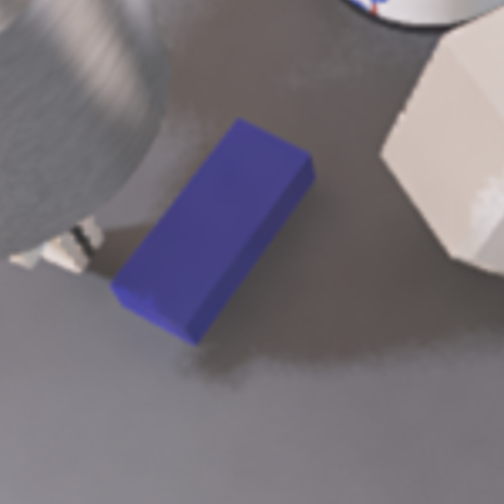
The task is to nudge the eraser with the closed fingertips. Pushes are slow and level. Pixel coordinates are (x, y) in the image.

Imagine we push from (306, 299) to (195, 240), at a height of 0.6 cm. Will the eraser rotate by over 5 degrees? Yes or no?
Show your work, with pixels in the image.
In the image, it goes mostly left.
The center of mass is at (217, 229).
The push's line passes below the center of mass.
Pushing left, below the center of mass, turns it clockwise.
Answer: Yes
